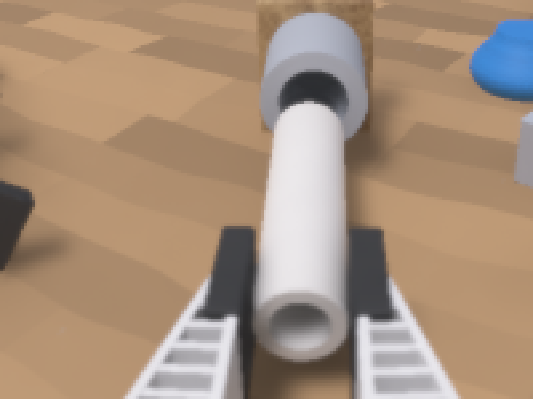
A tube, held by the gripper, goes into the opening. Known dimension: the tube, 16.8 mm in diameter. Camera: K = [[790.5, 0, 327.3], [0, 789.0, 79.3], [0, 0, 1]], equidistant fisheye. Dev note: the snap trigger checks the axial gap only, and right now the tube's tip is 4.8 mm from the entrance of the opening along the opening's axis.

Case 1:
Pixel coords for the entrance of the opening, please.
[313, 102]
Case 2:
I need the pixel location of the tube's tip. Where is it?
[309, 133]
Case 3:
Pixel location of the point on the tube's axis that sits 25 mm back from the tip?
[306, 186]
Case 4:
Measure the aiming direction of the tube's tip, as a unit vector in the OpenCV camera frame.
[0.00, -0.40, 0.92]
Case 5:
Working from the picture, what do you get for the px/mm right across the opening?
4.0
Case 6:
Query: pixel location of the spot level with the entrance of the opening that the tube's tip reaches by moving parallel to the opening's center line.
[309, 124]
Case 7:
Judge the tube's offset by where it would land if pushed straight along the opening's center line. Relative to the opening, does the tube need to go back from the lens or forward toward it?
Forward toward the lens, 6 mm.
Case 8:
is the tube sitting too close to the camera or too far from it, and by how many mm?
too far from the camera, 6 mm
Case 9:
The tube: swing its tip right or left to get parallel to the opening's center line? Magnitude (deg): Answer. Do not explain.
0 degrees
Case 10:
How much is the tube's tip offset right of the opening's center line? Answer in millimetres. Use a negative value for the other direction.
-1
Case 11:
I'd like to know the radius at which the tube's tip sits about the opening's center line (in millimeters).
6
